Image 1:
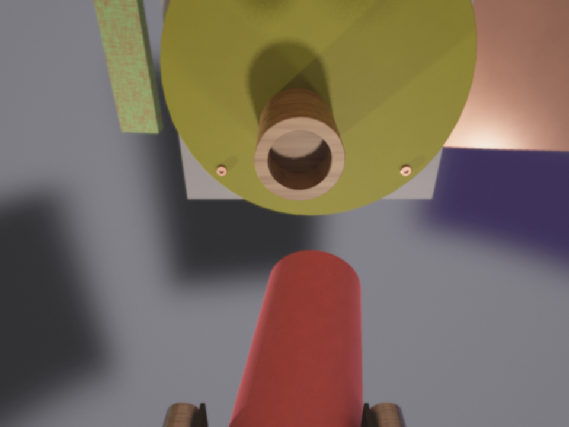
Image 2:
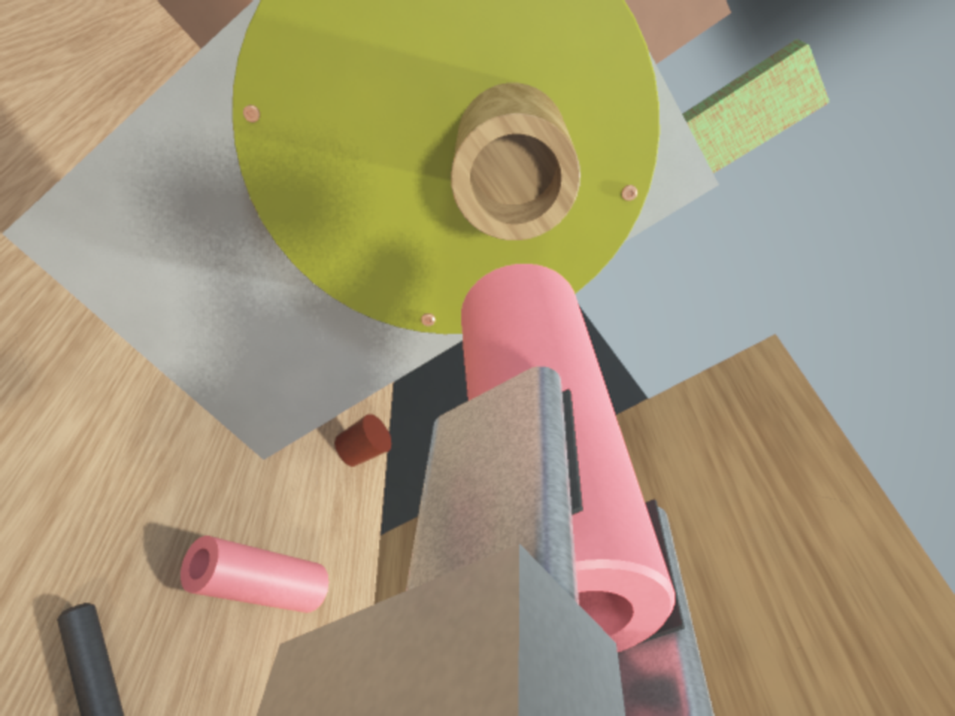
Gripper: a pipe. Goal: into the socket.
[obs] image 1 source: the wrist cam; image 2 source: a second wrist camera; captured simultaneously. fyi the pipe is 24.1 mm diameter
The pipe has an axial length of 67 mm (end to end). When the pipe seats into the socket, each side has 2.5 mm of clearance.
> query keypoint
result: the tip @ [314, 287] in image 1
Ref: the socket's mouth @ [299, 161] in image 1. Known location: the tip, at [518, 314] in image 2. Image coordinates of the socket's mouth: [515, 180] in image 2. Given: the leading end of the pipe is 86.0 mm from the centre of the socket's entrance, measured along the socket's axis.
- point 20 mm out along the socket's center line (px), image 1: [301, 181]
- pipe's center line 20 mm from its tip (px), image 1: [306, 348]
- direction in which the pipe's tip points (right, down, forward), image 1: [0.15, -0.51, 0.85]
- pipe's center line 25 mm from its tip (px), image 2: [536, 396]
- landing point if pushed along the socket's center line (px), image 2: [509, 181]
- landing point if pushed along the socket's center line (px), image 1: [302, 157]
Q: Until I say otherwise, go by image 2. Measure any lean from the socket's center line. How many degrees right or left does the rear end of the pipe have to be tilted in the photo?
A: 4.4° left.
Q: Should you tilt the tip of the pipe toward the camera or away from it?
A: away
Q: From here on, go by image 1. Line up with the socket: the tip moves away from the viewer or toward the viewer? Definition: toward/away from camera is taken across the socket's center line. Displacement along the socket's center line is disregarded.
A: away
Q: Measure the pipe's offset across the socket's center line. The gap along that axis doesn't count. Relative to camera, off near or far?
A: Near
